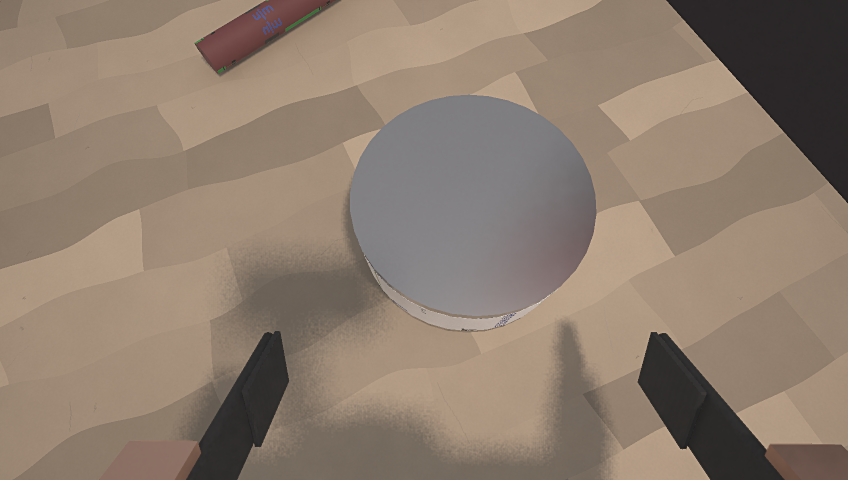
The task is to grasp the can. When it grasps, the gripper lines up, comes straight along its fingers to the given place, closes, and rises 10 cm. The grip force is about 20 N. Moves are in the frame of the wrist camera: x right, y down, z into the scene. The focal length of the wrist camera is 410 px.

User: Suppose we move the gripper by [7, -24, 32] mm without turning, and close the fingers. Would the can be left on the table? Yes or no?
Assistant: No

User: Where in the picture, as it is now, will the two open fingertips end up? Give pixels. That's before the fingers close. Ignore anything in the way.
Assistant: [334, 267] and [615, 267]
